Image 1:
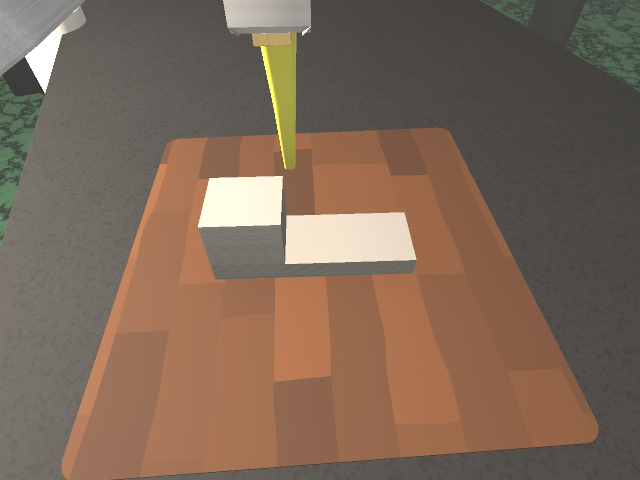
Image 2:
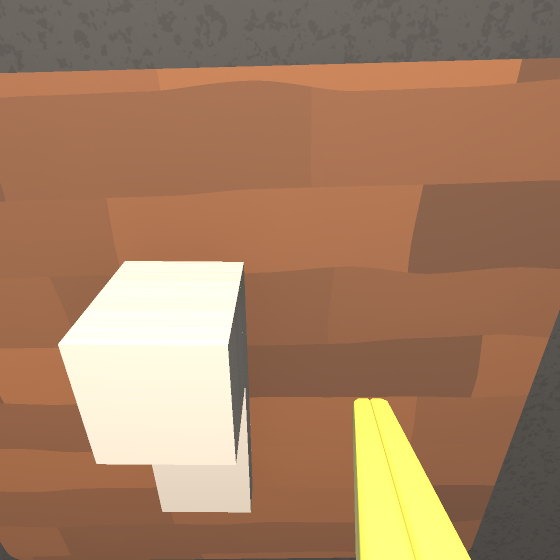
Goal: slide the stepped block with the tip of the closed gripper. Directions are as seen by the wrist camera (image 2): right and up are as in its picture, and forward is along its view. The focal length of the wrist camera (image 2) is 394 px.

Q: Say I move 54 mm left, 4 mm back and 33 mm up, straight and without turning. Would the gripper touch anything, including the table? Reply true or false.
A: true

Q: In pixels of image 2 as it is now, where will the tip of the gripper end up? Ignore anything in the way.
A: (214, 312)
